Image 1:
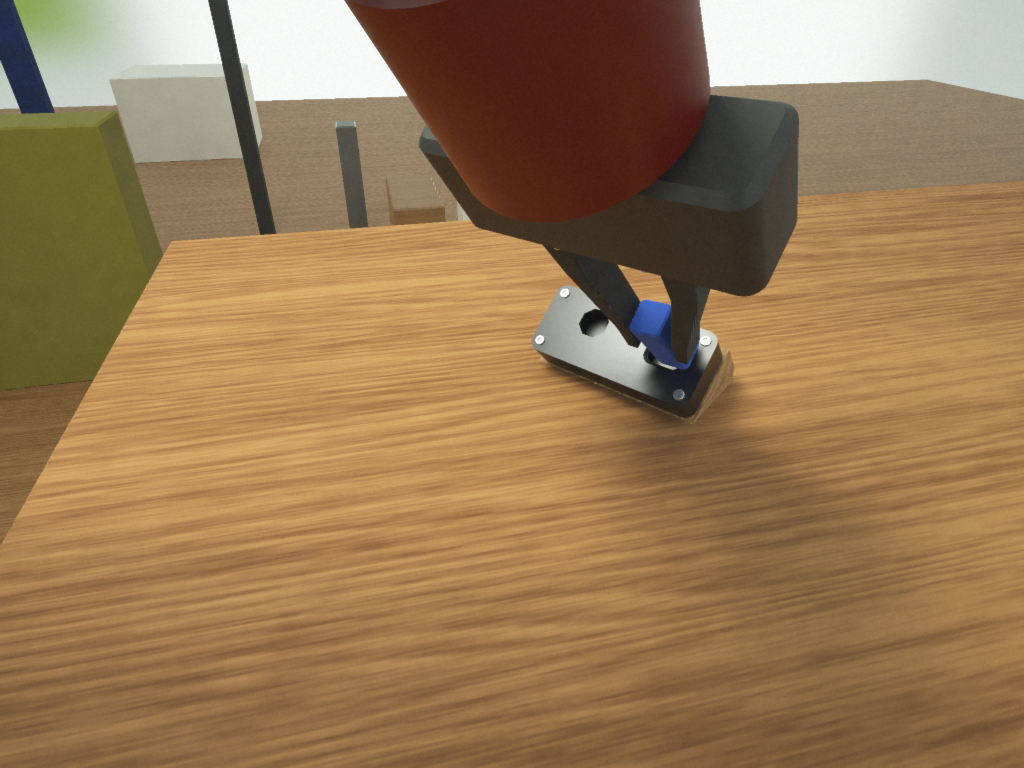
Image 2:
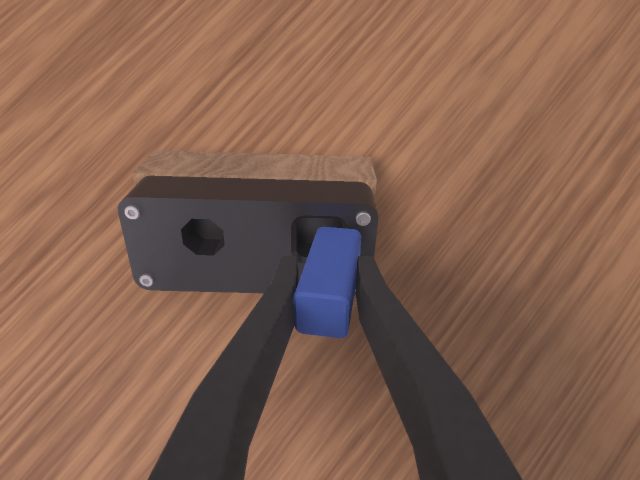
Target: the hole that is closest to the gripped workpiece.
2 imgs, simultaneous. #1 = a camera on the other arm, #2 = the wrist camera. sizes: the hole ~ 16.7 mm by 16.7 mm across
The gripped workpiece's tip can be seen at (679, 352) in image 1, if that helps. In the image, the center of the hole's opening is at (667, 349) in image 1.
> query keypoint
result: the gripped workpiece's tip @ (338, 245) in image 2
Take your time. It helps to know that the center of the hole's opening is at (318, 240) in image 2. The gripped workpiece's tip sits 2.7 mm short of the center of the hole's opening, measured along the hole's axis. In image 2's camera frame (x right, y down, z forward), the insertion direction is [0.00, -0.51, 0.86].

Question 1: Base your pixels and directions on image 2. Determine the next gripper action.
Swing the gripped workpiece's tail end 10° right, pivoting on its leading end. Shift the gripped workpiece 7.1 mm left and 0.8 mm toward the camera. Then push it straight in.
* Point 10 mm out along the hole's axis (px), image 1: (663, 341)
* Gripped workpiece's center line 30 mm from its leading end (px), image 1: (656, 325)
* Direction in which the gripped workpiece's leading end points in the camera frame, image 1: [0.54, 0.36, 0.76]
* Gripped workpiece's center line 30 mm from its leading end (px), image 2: (325, 298)
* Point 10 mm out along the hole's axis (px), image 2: (318, 255)
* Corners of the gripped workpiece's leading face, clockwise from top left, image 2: (319, 227), (359, 230), (357, 263), (319, 260)
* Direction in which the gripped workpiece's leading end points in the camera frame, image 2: [0.17, -0.52, 0.84]
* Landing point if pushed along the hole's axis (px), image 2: (338, 242)
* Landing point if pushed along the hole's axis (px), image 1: (680, 354)
